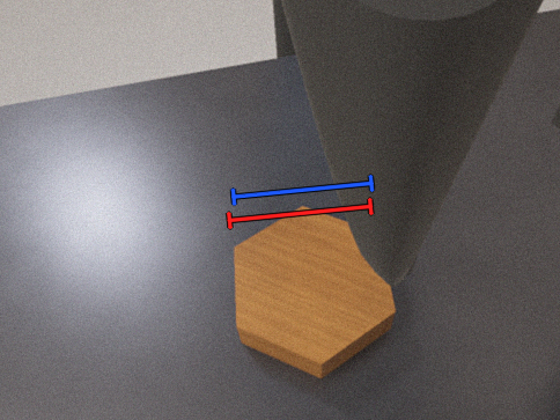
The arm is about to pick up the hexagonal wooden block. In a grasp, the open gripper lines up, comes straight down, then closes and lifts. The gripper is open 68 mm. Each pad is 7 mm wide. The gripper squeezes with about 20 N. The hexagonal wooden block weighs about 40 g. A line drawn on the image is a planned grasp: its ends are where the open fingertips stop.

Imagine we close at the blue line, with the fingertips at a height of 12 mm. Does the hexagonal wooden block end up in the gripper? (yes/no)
no
